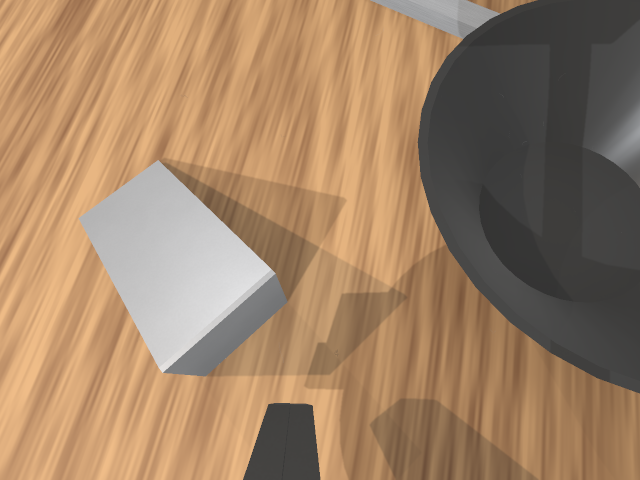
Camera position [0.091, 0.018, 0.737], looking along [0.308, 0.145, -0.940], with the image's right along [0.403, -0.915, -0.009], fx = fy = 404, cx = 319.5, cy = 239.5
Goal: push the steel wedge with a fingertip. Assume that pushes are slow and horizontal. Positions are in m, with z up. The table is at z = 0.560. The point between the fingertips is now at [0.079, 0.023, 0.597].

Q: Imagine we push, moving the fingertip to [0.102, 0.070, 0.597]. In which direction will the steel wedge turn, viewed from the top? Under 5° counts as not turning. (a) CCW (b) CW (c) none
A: c

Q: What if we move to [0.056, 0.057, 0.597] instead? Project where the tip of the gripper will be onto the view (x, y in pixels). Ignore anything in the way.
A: [163, 439]

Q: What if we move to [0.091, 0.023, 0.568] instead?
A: [310, 379]
